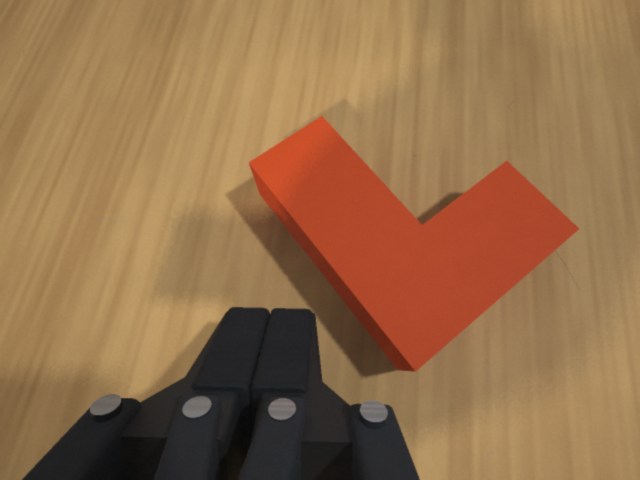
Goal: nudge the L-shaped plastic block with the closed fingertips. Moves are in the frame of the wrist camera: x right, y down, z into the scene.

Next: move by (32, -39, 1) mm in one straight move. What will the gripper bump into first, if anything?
The L-shaped plastic block
